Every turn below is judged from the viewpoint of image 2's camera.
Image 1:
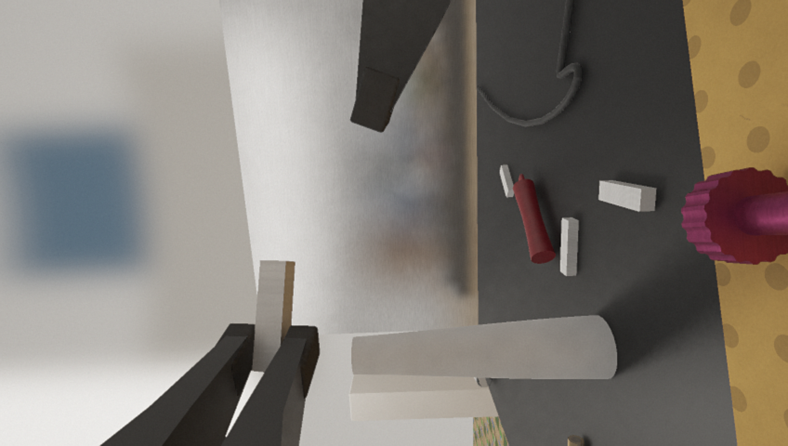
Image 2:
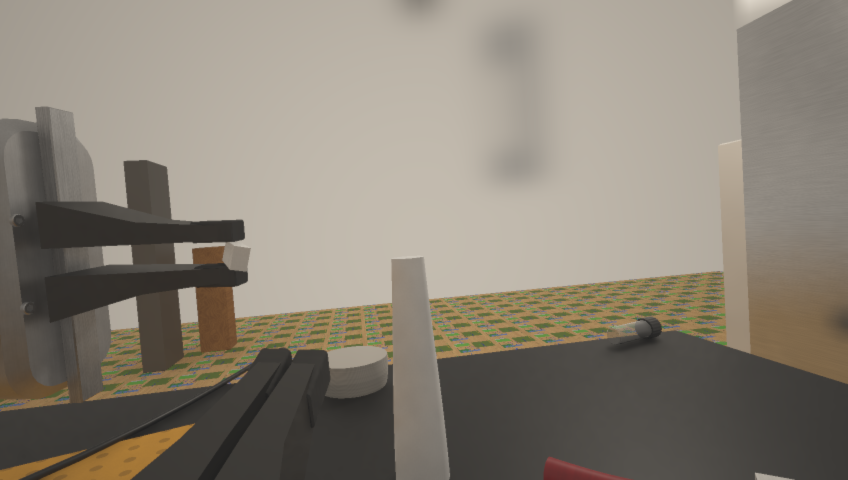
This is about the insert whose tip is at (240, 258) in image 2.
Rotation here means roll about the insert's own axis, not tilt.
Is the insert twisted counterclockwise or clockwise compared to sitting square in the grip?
clockwise
